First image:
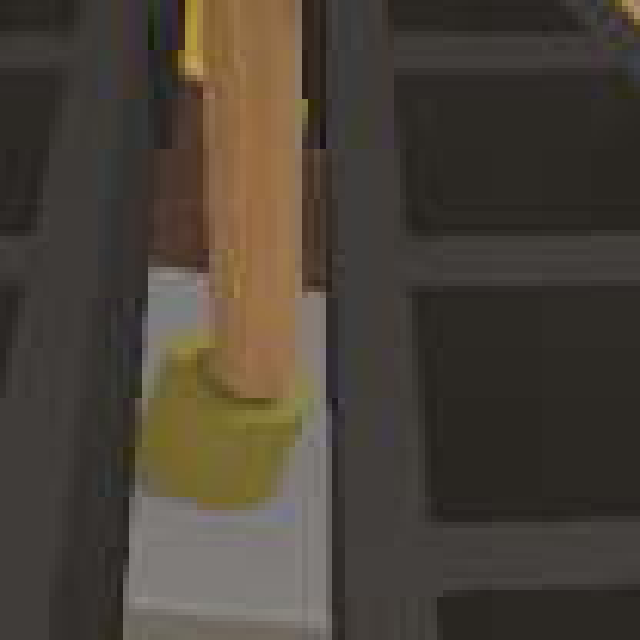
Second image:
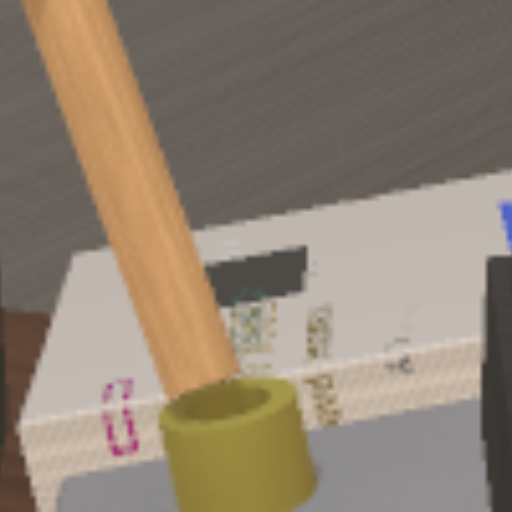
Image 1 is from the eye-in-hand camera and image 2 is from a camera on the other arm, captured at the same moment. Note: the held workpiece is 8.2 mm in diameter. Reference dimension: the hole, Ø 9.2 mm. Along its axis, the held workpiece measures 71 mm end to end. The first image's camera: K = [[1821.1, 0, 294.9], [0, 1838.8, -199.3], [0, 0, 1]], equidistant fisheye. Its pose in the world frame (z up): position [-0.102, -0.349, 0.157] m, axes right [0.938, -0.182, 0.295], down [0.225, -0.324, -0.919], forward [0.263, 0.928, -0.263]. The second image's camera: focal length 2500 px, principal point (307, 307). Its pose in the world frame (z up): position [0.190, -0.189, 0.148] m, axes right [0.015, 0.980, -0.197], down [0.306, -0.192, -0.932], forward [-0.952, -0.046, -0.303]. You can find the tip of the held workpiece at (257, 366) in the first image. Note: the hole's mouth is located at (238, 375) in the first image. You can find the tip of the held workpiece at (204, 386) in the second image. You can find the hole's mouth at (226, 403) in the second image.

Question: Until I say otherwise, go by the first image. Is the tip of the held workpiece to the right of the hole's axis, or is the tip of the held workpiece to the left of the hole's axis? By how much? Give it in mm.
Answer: 1.4 mm right
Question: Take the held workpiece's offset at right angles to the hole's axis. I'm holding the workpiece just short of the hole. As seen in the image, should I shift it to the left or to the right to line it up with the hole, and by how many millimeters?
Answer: To the left, 1.4 mm
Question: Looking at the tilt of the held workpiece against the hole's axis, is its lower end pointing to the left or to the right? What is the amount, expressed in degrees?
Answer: 14° right
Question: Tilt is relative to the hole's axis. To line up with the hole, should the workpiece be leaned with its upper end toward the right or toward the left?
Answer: Its upper end should be leaned toward the right.
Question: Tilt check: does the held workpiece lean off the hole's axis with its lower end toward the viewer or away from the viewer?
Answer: away
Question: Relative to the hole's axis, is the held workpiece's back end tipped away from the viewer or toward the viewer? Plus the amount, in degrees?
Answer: 16° toward
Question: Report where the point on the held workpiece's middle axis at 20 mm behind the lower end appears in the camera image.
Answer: (254, 206)
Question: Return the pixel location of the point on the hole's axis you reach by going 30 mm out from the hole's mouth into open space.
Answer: (334, 103)
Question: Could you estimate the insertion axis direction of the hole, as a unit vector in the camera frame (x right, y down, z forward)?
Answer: [-0.29, 0.92, 0.26]
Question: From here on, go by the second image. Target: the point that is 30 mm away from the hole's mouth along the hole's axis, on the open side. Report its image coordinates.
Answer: (164, 124)
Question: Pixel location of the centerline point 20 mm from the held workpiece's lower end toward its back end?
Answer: (137, 203)
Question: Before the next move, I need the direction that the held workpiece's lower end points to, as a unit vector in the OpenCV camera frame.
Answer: [0.34, 0.94, -0.03]
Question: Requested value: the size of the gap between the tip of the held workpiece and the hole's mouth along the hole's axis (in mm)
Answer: 2.6
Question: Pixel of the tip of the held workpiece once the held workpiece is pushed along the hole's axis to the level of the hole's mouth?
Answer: (209, 409)
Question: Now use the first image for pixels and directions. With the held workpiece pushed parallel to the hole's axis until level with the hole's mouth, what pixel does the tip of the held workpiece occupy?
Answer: (249, 387)
